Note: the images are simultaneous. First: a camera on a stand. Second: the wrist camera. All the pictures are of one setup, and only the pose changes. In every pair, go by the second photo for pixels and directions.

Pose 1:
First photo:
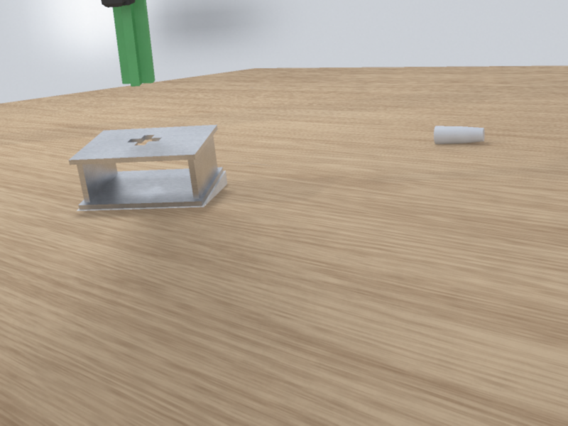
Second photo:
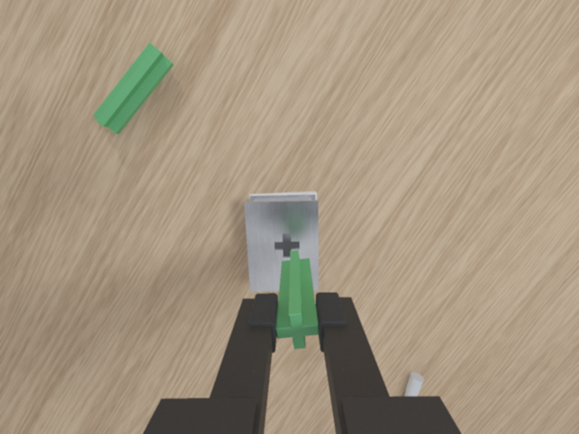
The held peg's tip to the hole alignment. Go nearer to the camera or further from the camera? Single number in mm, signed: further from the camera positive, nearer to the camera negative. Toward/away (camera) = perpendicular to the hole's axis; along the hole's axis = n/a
+0.2
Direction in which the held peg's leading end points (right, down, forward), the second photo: [0.01, -0.29, 0.96]
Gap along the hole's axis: 29.0 mm

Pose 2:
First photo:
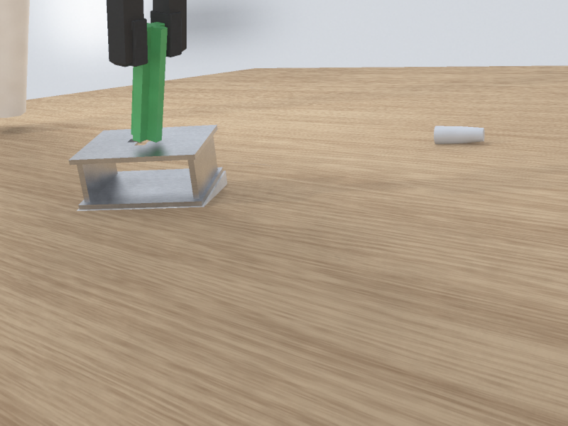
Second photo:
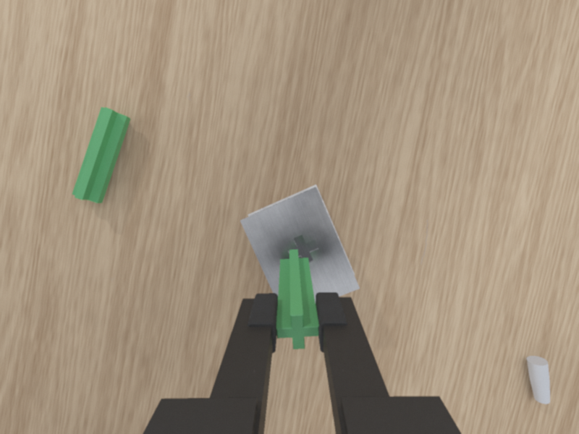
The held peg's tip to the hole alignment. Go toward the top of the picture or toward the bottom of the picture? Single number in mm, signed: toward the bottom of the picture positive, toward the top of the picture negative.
-6.5
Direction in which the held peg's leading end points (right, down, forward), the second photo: [-0.01, -0.31, 0.95]
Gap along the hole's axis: 3.4 mm

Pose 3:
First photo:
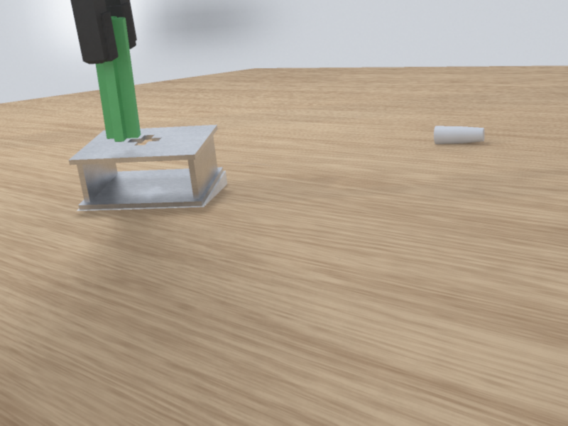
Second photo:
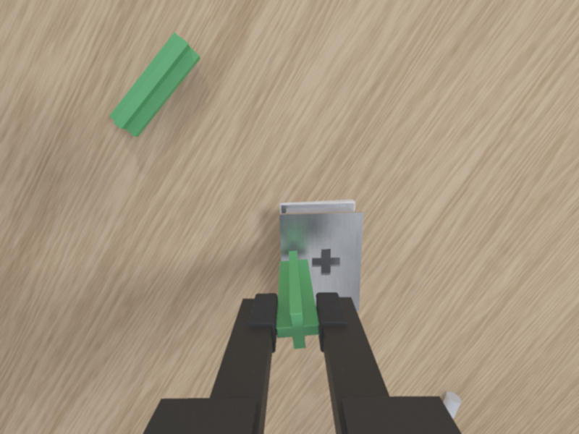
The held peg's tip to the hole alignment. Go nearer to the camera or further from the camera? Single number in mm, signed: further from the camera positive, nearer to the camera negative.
+5.5
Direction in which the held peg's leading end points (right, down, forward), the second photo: [-0.01, -0.28, 0.96]
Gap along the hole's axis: 7.9 mm
